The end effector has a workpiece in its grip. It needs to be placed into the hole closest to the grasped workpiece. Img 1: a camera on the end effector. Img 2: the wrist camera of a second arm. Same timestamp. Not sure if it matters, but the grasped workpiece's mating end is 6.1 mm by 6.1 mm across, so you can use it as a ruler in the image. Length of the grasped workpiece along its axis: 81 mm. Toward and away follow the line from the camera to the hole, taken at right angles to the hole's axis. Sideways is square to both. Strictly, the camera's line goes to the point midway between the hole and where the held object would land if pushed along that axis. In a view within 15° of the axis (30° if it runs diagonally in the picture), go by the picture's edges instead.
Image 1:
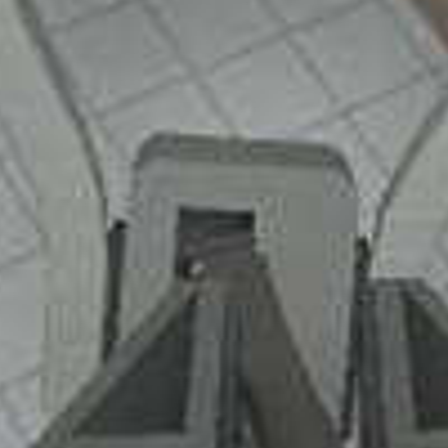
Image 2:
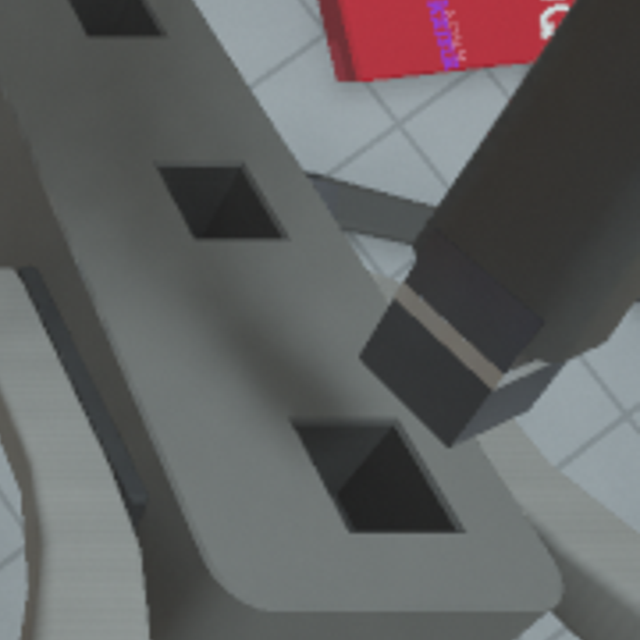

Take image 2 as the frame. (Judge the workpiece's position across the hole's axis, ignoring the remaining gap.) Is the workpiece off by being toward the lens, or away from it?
Toward the lens, 1.5 mm.

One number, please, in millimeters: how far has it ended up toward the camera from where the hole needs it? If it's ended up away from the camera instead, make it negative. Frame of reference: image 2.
+1.5 mm

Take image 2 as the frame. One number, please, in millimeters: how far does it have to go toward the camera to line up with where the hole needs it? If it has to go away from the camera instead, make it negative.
-1.5 mm

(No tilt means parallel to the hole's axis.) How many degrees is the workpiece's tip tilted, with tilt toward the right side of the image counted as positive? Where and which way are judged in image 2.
3°

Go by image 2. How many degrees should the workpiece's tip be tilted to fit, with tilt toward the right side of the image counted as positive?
-3°

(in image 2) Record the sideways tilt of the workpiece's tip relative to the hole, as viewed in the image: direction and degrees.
Right, 3°

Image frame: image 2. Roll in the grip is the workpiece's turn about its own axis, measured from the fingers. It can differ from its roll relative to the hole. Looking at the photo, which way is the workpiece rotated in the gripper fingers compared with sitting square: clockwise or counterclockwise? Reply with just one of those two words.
counterclockwise

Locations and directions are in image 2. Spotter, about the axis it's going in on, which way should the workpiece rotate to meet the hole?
Clockwise
